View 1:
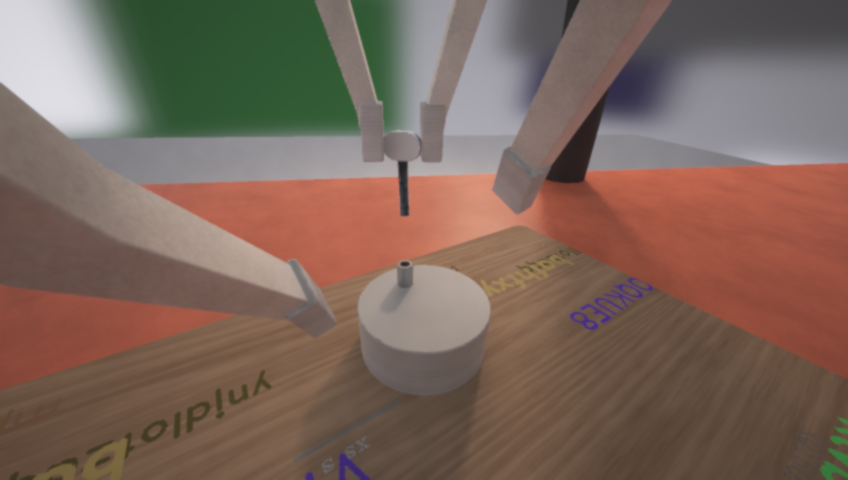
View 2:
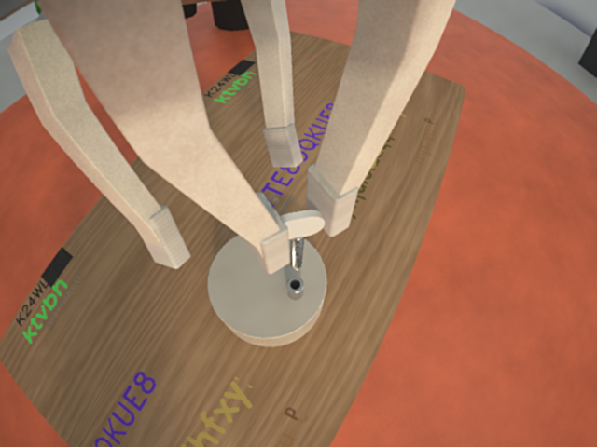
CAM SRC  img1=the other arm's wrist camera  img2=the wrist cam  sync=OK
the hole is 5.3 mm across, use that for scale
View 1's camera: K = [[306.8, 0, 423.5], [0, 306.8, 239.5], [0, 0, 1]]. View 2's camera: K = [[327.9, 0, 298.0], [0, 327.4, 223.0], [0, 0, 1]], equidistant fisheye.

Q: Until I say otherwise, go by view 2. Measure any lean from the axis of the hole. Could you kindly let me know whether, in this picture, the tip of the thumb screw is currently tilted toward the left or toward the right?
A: The tip is tilted toward the left.
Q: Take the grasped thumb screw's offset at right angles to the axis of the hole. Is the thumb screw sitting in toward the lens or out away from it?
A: in
